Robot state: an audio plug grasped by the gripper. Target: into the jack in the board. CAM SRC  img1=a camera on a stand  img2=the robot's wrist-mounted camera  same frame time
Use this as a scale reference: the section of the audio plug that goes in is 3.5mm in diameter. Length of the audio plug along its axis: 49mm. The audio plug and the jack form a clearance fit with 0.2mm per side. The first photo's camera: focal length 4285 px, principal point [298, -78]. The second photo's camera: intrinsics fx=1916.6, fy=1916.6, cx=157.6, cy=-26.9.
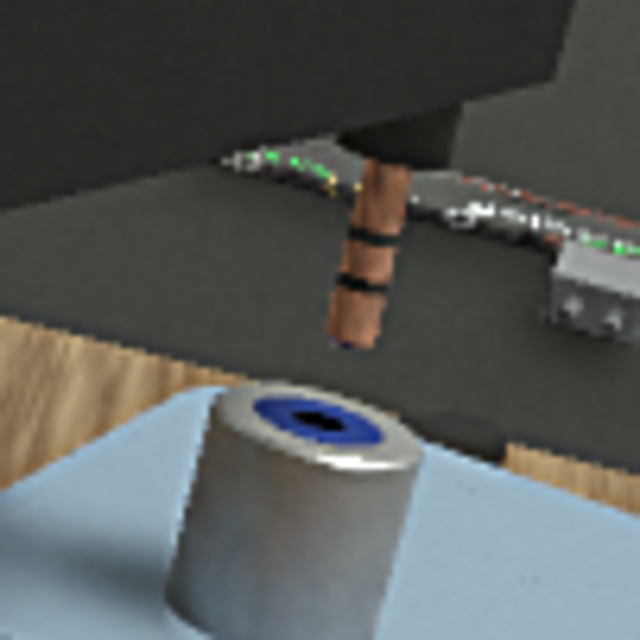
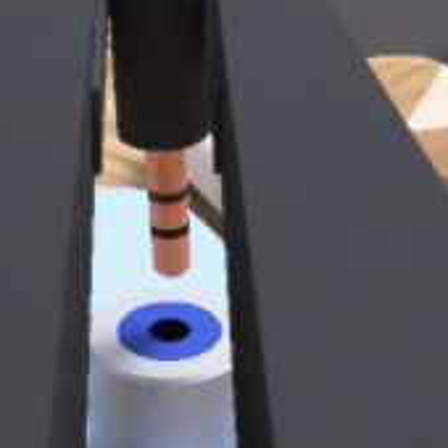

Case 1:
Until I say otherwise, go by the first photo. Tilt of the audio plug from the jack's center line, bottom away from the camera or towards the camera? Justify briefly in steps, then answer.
If it were straight, the audio plug would be seen about 74° from end-on
It's seen about 76° from end-on
Its rear end leans 76 - 74 = 2° away from the camera, so its bottom points towards the camera
So: towards

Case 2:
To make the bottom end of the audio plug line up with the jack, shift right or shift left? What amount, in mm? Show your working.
Bottom at [347, 344], jack at [319, 421]
Gap along the axis ≈ 6.0 mm
Pushed straight in, it lands at [327, 423]
Its miss has a component of 8.3 px right
Scale that way ≈ 14.18 px/mm
Offset = 8.3 / 14.18 = 0.6 mm
So: 0.6 mm left

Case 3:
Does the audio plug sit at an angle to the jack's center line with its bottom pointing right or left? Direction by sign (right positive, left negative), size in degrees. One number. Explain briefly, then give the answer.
Bottom at [347, 344]
10 mm back along its center line: [379, 208]
If it were straight, that would be at [382, 210]
The difference has a component of 2.7 px left
At about 14.31 px/mm, that's 2.7 / 14.31 = 0.2 mm
Its rear end leans asin(0.2 / 10) = 1° that way, so its bottom points right
So: 1
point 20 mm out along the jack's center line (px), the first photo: [387, 154]
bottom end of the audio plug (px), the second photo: [172, 270]
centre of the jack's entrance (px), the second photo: [169, 330]
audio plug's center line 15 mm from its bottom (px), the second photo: [163, 119]
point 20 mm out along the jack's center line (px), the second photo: [165, 133]
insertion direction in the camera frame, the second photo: [0.02, 0.92, 0.39]
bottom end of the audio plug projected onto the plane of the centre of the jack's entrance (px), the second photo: [173, 327]
